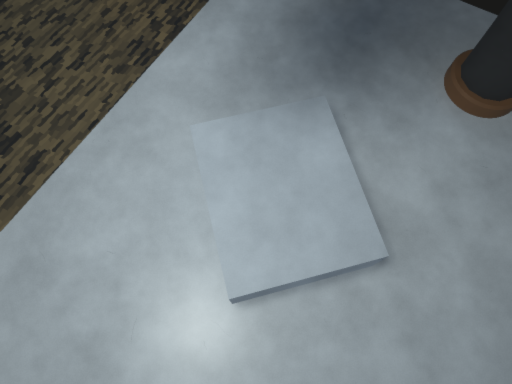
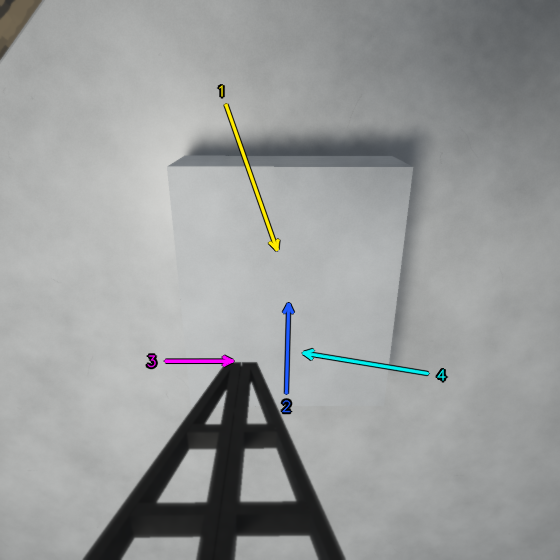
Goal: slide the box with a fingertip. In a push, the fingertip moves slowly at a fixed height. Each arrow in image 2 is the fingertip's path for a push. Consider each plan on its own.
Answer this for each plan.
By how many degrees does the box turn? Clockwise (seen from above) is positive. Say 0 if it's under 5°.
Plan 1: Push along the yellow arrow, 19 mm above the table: 0
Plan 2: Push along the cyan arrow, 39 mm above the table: 20
